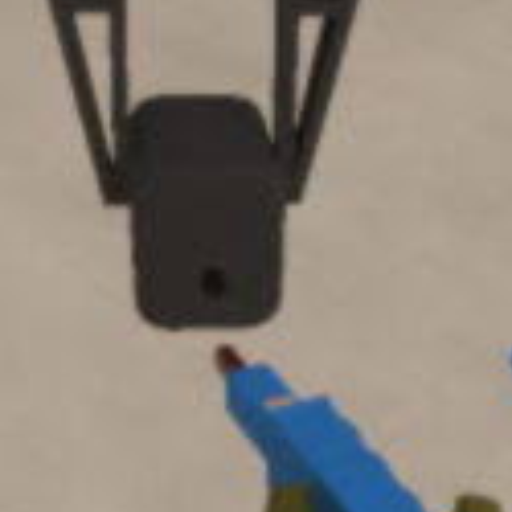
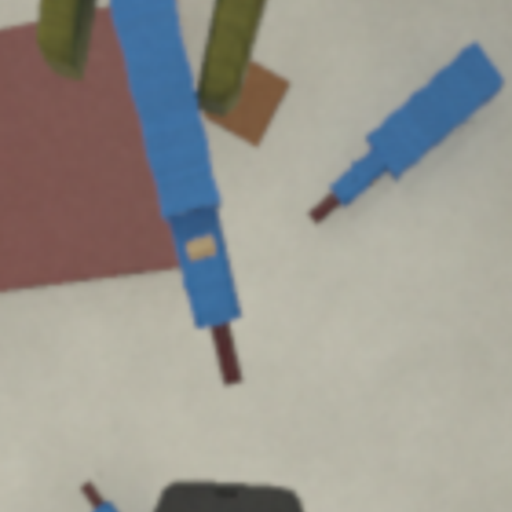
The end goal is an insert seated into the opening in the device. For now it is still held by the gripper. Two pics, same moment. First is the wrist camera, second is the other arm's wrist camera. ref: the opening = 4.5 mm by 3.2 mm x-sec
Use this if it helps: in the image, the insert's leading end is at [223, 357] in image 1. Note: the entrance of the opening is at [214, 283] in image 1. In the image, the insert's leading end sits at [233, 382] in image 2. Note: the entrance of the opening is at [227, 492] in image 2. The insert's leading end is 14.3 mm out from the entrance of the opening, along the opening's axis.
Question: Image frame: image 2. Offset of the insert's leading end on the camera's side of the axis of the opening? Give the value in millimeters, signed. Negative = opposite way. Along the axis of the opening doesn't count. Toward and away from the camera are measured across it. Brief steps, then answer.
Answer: Image 2: tip at [233, 382], opening at [227, 492]
Image 1: tip at [223, 357], opening at [214, 283]
Let g be the gap along the axis, d the offset away from image 2's camera, and s the offset to the right in image 2
s ≈ -0.1 mm
In image 2 it looks 14.5 mm out along the axis: 0.97 g + 0.23 d = 14.5
In image 1 it looks 9.0 mm out along the axis: 0.49 g + 0.86 d - 0.13 s = 9.0
Solving: g = 14.4 mm, d = 2.2 mm
Answer: -2.2
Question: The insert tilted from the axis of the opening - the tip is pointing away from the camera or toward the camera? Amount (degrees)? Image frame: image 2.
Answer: 2° away
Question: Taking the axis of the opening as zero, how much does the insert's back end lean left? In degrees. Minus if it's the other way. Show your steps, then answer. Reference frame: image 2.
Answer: Tip at [233, 382]
30 mm back along its center line: [174, 137]
If it were straight, that would be at [248, 129]
The difference has a component of 73.4 px left
At about 8.28 px/mm, that's 73.4 / 8.28 = 8.9 mm
Its back end leans asin(8.9 / 30) = 17° that way, so its tip points right
Answer: 17
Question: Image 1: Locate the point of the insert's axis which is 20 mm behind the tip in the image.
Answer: [292, 442]
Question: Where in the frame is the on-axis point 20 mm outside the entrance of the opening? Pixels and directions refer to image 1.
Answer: [227, 366]
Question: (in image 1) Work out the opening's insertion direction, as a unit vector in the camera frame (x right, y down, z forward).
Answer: [-0.17, -0.52, 0.84]
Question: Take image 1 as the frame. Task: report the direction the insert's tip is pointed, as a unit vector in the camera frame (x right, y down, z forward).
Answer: [-0.45, -0.46, 0.76]
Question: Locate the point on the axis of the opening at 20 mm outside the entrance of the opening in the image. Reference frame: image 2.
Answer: [236, 339]
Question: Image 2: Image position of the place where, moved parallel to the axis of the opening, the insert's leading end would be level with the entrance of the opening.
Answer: [226, 489]
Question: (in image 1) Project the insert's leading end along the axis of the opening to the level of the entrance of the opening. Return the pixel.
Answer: [214, 299]
